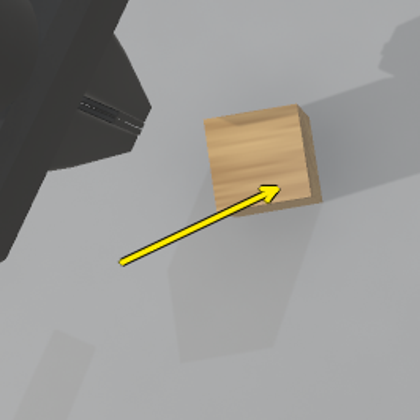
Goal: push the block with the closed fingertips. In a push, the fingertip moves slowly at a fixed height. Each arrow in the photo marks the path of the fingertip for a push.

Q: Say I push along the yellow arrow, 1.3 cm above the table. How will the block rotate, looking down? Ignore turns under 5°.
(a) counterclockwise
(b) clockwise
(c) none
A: a
